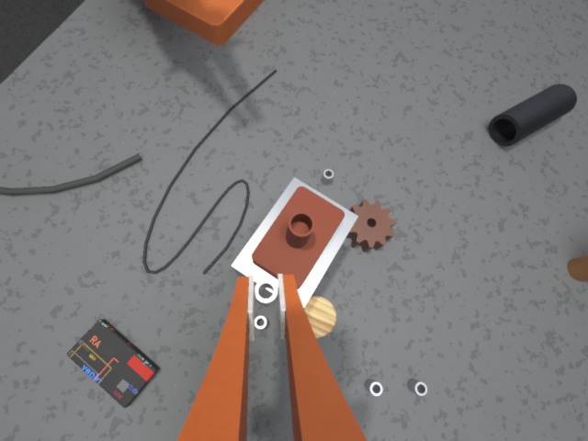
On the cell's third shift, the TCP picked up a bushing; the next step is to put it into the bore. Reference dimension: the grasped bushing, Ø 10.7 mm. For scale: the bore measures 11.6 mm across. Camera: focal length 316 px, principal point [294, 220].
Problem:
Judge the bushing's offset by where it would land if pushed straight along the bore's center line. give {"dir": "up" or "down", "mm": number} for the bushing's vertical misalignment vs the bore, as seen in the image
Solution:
{"dir": "down", "mm": 37.8}

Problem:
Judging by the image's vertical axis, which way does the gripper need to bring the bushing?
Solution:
Up

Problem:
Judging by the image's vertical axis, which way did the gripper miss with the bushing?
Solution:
Down

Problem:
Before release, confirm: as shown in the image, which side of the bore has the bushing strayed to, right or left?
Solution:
Left

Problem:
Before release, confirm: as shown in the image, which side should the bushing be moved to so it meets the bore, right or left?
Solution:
Right

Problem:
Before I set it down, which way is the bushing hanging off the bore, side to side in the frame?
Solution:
Left
